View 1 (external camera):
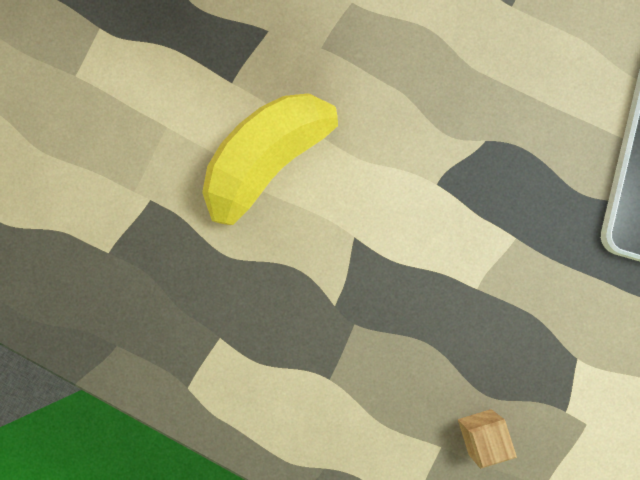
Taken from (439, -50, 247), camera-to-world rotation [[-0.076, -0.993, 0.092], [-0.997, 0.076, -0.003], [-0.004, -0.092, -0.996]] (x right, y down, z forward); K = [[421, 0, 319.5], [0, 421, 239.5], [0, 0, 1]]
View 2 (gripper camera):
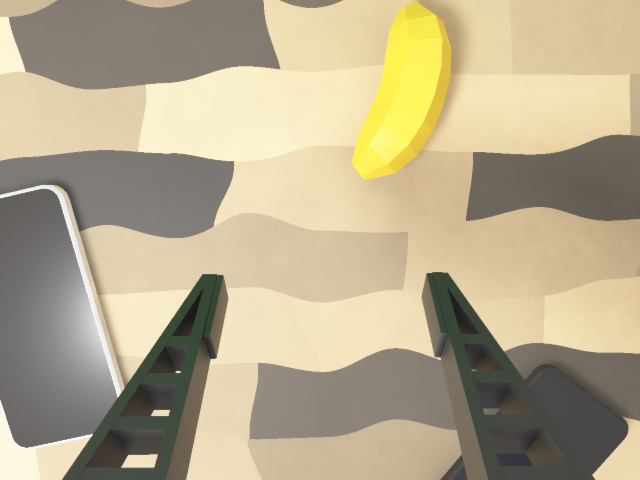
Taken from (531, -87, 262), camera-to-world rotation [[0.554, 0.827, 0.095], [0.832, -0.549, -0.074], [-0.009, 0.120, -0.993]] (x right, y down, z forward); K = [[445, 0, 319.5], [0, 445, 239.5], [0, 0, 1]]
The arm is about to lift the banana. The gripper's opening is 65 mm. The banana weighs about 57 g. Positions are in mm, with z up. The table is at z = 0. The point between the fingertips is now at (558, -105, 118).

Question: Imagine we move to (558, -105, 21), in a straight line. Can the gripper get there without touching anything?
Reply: Yes.

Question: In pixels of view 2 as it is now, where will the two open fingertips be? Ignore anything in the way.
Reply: (264, 246) and (384, 245)
